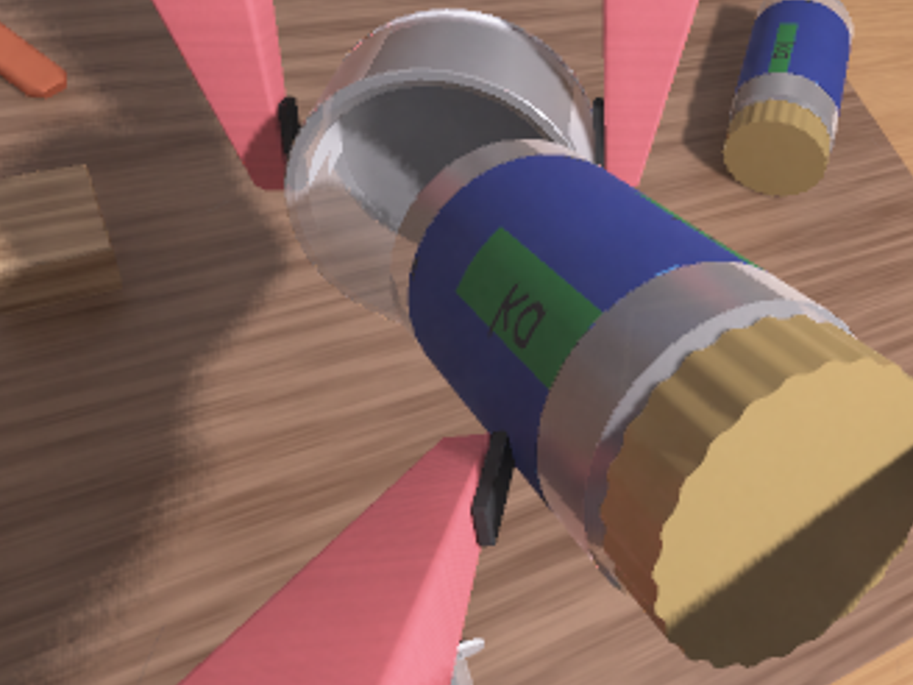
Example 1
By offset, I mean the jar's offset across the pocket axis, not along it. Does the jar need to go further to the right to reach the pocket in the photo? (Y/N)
N
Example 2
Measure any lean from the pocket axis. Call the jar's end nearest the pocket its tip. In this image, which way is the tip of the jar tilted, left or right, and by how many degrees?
Left, 26 degrees
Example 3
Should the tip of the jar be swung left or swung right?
It should be swung right.
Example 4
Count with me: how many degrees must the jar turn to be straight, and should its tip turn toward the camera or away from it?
16 degrees, toward the camera.
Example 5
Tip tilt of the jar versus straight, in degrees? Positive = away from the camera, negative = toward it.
+16°
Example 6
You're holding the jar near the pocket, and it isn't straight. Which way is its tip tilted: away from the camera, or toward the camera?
away
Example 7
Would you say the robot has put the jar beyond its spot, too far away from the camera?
No
